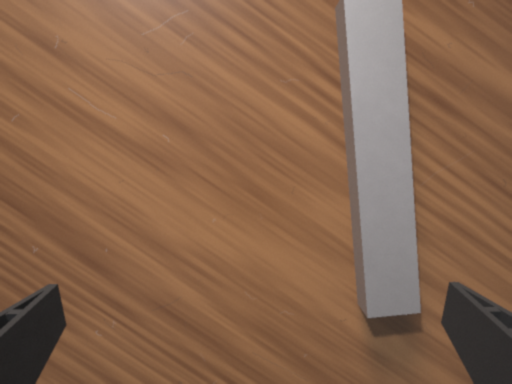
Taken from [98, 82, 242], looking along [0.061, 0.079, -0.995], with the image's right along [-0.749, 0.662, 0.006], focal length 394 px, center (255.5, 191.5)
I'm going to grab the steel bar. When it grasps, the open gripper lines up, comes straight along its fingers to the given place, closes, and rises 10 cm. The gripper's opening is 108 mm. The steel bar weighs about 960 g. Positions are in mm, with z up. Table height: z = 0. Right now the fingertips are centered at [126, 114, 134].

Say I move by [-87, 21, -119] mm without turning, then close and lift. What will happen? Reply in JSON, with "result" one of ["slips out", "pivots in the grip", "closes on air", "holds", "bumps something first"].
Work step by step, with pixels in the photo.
Open fingertips: [296, 153] and [485, 153]
Their height above the table: 16 mm
Way in: clear.
The fingers overlap it by 8 mm from their tips.
Width at the pads: 31 mm
Once gripped, the pads press on it head-on.
Weight: about 960 g
Center of mass: [377, 159]
The pads can hold that.
Answer: {"result": "holds"}
